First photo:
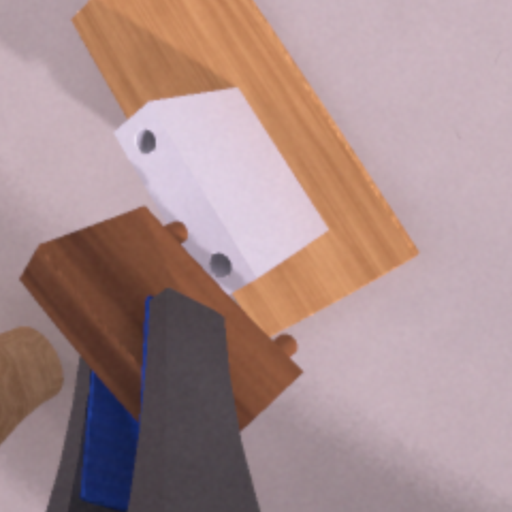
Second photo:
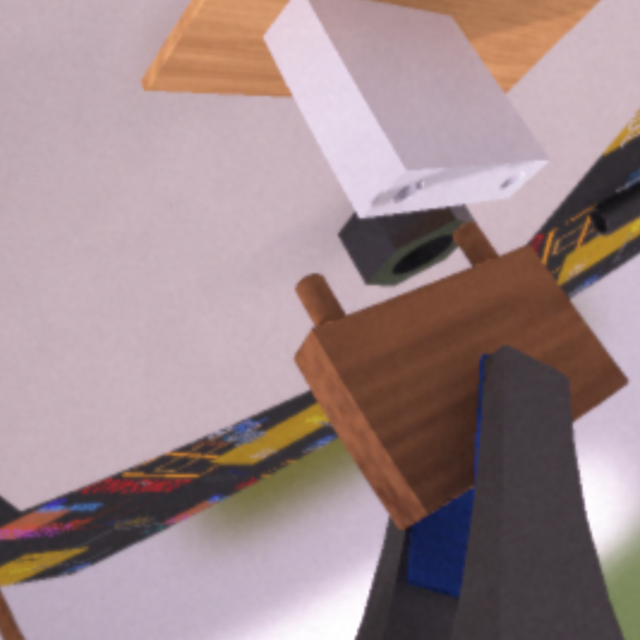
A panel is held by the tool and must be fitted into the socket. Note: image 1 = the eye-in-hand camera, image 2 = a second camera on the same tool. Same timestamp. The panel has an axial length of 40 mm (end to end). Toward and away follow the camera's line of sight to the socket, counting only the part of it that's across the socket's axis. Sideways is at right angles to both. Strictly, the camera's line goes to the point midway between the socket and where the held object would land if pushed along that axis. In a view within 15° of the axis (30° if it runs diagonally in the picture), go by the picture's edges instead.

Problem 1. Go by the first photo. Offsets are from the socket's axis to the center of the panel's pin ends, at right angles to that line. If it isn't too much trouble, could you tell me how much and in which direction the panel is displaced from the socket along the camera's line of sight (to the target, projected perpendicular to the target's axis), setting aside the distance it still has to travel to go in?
8 mm toward the camera

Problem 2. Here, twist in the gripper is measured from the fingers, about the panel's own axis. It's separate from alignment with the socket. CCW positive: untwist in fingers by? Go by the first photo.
-12°

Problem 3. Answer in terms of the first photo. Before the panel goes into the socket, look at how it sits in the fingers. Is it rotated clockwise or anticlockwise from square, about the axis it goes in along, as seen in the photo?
It's rotated anticlockwise from square.

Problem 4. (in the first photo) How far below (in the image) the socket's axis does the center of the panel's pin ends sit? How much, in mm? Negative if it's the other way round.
+22

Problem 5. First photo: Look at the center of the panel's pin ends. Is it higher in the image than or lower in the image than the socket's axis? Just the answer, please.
lower

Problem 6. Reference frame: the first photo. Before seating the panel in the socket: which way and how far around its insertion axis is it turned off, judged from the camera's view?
counterclockwise 15°

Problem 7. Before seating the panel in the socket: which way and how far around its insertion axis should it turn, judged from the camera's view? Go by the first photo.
clockwise 15°

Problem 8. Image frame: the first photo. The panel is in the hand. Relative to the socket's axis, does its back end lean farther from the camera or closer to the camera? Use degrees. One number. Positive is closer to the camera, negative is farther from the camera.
-2

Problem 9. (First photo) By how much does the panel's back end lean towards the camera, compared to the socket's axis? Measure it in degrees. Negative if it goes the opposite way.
-2
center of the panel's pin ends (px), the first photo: (232, 286)
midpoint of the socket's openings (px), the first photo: (181, 202)
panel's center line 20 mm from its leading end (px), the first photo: (177, 321)
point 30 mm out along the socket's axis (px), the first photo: (95, 235)
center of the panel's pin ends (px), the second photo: (390, 252)
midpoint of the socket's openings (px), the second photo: (465, 186)
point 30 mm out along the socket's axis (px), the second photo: (552, 319)
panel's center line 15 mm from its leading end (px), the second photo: (438, 327)
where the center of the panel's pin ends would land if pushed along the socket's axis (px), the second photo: (368, 214)
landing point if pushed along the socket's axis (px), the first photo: (250, 275)

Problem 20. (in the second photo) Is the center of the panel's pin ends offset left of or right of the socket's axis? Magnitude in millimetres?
17 mm left

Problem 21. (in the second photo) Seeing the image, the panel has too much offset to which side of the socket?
The left
